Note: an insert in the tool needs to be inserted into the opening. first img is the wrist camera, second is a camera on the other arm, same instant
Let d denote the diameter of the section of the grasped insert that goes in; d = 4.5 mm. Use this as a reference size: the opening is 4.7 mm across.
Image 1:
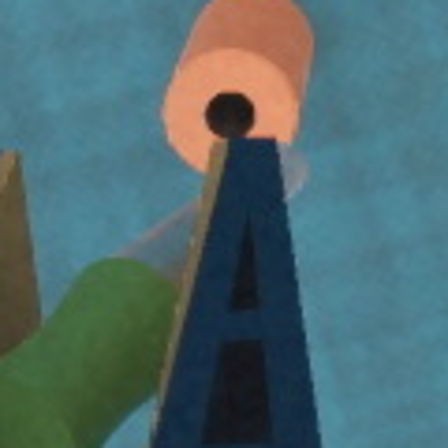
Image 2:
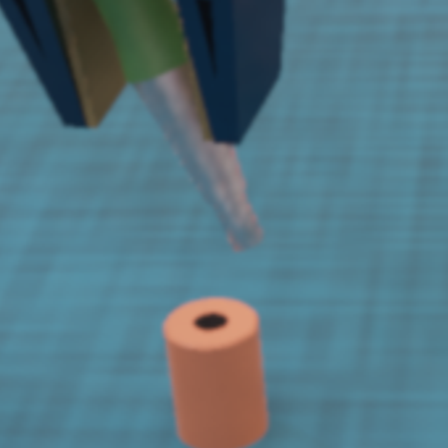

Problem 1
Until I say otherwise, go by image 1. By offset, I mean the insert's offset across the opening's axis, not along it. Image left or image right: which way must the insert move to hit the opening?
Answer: Image left

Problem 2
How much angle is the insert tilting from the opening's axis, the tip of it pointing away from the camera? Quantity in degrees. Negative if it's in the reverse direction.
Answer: -7

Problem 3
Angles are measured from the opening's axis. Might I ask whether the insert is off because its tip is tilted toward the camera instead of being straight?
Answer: Yes

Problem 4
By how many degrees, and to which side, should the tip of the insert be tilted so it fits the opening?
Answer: 19° to the left

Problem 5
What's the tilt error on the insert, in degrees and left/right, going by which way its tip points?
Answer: 19° right

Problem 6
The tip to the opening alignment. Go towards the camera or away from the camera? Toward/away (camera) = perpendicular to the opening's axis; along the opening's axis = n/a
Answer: Away

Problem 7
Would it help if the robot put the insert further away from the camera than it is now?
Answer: Yes
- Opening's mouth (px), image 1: x=230, y=115
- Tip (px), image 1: x=285, y=165
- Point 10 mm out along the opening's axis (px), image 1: x=215, y=163
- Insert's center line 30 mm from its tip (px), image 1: x=96, y=358
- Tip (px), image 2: x=249, y=243
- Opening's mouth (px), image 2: x=210, y=321
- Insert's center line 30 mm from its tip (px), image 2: x=148, y=29
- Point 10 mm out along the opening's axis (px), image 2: x=203, y=256
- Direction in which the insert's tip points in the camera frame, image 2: [0.37, 0.78, 0.51]
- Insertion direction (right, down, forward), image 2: [0.04, 0.78, 0.63]
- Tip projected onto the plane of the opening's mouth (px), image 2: x=256, y=325
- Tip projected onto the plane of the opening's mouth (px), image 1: x=298, y=105
